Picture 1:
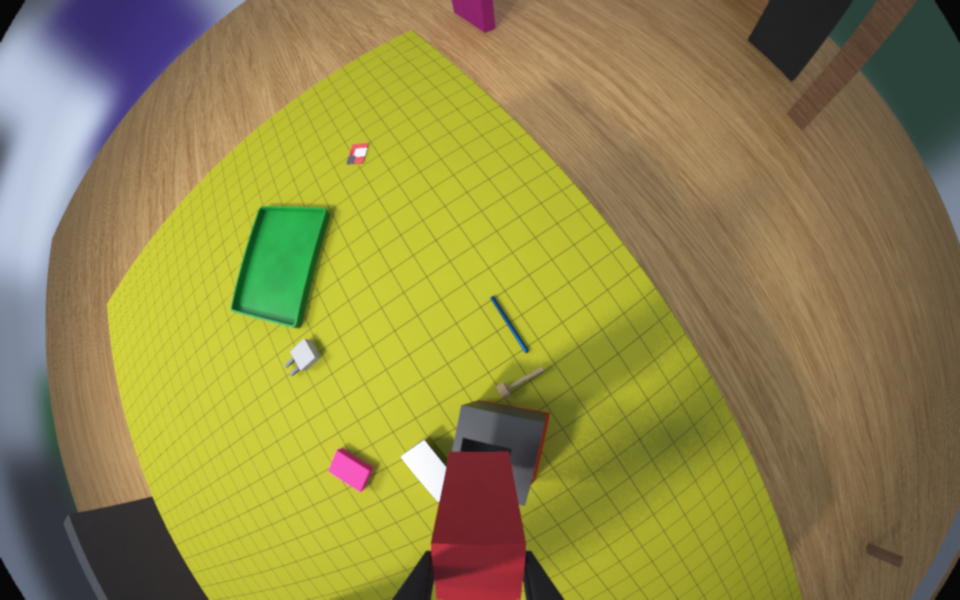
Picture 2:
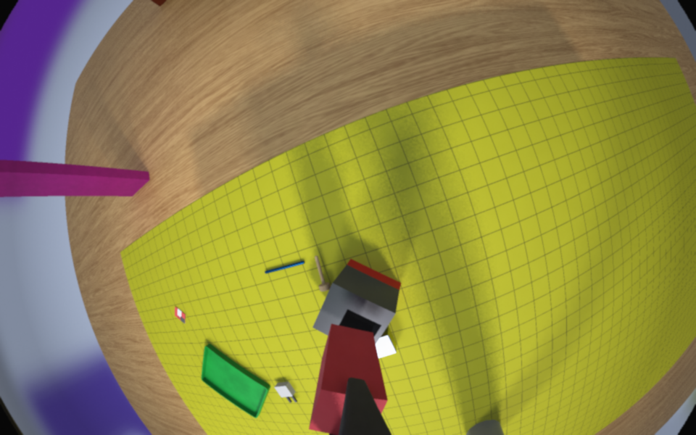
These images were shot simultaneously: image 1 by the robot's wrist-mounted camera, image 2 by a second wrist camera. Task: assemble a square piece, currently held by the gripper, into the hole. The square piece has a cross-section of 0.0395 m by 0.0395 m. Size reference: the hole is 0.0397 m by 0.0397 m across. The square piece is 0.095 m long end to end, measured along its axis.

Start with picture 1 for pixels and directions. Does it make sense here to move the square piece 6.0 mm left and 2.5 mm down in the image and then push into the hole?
Not yet. Swing the square piece's back end 13° left and 13° up in the image, pivoting on its tip. Twist it 10° clockwise, as seen from its back end. Then make that move, and slide it straight in.
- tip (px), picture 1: (479, 476)
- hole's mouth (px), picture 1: (482, 466)
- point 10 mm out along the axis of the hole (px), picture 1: (479, 469)
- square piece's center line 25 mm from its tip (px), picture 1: (478, 496)
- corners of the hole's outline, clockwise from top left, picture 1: (462, 437), (511, 448), (501, 494), (453, 482)
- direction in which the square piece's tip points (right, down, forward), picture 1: [0.00, 0.00, 1.00]
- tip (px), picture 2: (347, 345)
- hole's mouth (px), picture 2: (357, 330)
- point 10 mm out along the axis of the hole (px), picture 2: (354, 335)
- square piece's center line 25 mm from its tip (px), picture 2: (346, 359)
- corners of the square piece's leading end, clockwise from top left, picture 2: (331, 323), (373, 332), (361, 365), (322, 357)
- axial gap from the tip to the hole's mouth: 36.4 mm
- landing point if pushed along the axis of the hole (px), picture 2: (356, 325)
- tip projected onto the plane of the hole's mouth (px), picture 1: (489, 463)

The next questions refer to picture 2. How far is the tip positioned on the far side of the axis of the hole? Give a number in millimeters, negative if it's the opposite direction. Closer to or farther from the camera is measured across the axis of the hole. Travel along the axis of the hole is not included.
-5.8
